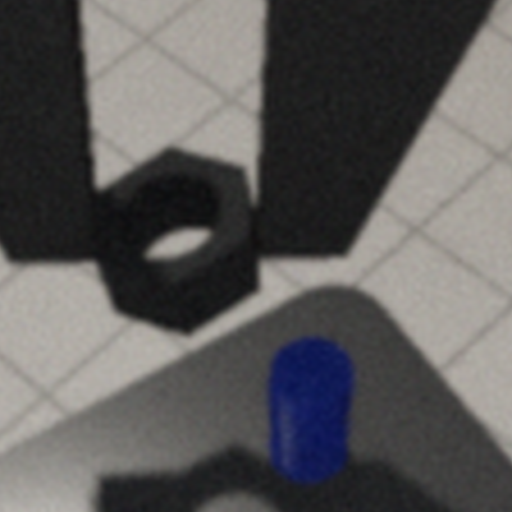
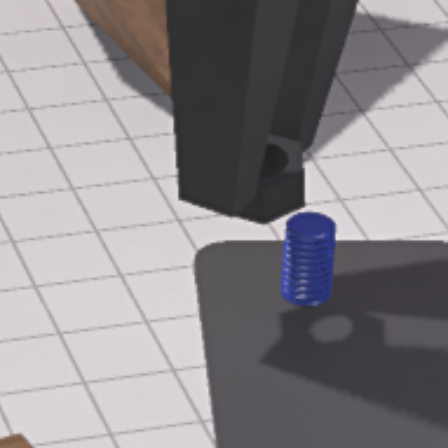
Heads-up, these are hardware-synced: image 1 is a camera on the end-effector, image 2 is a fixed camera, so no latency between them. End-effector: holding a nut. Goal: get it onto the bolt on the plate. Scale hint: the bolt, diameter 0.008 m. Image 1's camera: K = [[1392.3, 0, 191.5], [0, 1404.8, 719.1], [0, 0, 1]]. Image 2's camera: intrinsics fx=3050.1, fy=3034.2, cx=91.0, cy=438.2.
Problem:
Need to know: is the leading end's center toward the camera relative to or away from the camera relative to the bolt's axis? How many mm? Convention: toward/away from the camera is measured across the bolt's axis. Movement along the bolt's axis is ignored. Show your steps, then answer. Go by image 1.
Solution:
Image 1: leading end at x=187, y=270, bolt at x=311, y=369
Image 2: leading end at x=260, y=196, bolt at x=311, y=223
Let g be the gap along the axis, d the offset away from image 1's camera, and s the offset to the right in image 1
s ≈ -10.8 mm
In image 1 it looks 7.9 mm out along the axis: 0.6 g + 0.8 d + 0.06 s = 7.9
In image 2 it looks 3.5 mm out along the axis: 0.86 g + 0.2 d + 0.47 s = 3.5
Solving: g = 9.1 mm, d = 3.9 mm
=> 3.9 mm away
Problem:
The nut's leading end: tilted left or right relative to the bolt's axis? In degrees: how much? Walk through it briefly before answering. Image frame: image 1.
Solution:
Leading end at x=187, y=270
10 mm back along its center line: x=161, y=184
If it were straight, that would be at x=180, y=184
The difference has a component of 19.0 px left
At about 12.55 px/mm, that's 19.0 / 12.55 = 1.5 mm
Its tail end leans asin(1.5 / 10) = 9° that way, so its leading end points right
=> 9° right
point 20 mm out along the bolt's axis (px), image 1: x=319, y=209
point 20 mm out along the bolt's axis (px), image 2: x=320, y=109
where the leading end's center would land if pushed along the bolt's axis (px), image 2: x=257, y=248
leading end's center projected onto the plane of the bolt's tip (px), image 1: x=192, y=338
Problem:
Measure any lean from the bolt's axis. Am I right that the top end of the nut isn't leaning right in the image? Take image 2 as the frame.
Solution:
Yes
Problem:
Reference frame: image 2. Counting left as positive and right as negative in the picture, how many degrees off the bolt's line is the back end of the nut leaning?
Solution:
4°
